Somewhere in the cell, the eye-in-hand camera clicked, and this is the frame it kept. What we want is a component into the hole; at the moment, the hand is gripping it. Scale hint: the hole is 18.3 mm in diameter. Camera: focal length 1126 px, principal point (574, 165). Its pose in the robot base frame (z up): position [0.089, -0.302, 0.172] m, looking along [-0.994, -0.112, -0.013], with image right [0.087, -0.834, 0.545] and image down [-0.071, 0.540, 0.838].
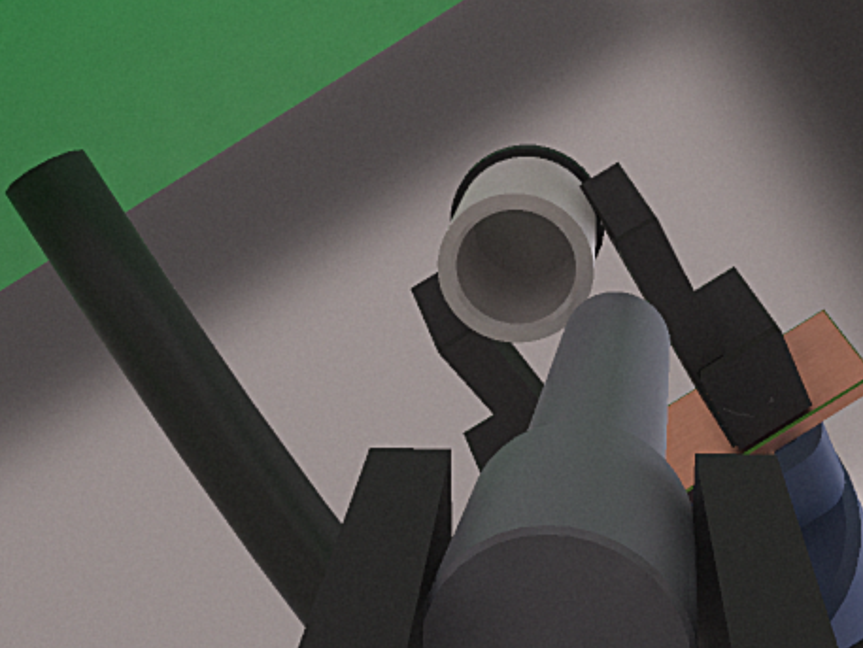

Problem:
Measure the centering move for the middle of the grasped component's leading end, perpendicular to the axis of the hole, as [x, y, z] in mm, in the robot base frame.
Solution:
[1.3, 7.5, -16.7]
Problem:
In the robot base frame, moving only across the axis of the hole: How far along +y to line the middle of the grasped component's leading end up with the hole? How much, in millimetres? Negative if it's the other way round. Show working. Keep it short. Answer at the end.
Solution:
Move right ≈ -16.3 mm, along [0.08, -0.77, 0.63]
Move farther from the camera ≈ -8.6 mm, along [-0.31, 0.58, 0.75]
y: -16.3 × -0.77 + -8.6 × 0.58 = 7.6 mm
=> 7.6
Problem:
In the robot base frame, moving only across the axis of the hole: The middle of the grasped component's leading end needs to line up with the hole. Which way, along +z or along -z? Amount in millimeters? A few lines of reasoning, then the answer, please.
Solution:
Move right ≈ -16.3 mm, along [0.08, -0.77, 0.63]
Move farther from the camera ≈ -8.6 mm, along [-0.31, 0.58, 0.75]
z: -16.3 × 0.63 + -8.6 × 0.75 = -16.7 mm
=> -z, 16.7 mm
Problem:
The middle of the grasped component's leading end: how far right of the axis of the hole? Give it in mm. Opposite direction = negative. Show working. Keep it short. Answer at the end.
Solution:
Tip at (616, 343), hole at (515, 269)
Gap along the axis ≈ 4.0 mm
Pushed straight in, it lands at (616, 333)
Its miss has a component of 106.9 px right
Scale that way ≈ 6.56 px/mm
Offset = 106.9 / 6.56 = 16.3 mm
=> 16.3
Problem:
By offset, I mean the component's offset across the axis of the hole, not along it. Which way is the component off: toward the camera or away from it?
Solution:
Away from the camera, 8.6 mm.
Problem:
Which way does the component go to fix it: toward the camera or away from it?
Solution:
Toward the camera, 8.6 mm.
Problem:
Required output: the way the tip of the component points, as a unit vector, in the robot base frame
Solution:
[-0.96, -0.27, -0.08]
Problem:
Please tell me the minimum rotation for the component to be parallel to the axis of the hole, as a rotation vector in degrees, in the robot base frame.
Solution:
[2, -6, 0]
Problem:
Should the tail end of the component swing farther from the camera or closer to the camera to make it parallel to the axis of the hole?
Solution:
Farther
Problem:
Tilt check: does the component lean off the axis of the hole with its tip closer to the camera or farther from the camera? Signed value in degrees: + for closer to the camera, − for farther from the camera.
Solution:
-5
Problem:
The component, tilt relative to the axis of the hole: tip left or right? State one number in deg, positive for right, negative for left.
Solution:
4
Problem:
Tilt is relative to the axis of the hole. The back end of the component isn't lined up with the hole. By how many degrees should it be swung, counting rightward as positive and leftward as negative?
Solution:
+4°
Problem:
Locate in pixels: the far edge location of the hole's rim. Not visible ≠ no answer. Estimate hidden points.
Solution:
(510, 325)
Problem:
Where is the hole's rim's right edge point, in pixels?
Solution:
(575, 275)
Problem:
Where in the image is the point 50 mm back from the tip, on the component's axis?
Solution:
(588, 485)
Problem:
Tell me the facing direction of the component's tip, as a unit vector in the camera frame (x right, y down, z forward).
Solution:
[0.09, -0.14, 0.98]
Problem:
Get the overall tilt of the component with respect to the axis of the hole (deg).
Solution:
6 degrees
